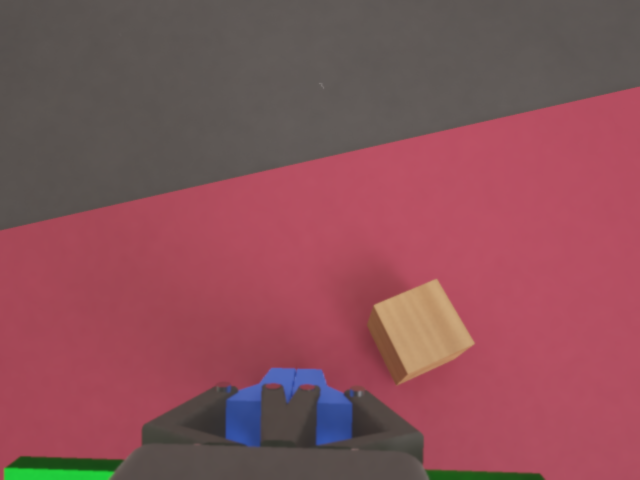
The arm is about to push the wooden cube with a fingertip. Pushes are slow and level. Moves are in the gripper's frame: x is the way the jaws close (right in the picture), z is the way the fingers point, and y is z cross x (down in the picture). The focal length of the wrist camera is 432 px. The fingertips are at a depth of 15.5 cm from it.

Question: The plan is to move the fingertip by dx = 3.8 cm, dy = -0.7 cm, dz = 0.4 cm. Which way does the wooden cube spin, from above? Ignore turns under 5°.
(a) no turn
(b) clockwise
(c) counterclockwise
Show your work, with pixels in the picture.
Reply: The push goes from (295, 390) to (399, 369).
In the picture, it goes mostly right.
The center of mass is at (415, 333). Projected to the push's height, it's at (412, 338).
The push's line passes below the center of mass.
Pushing right, below the center of mass, turns it counterclockwise.
Answer: c

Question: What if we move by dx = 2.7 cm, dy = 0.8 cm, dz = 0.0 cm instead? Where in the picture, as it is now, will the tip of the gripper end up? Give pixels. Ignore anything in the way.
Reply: (371, 413)

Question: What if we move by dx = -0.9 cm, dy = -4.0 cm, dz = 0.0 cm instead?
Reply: (273, 277)

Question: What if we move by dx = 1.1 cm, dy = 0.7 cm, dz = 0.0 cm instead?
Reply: (324, 409)
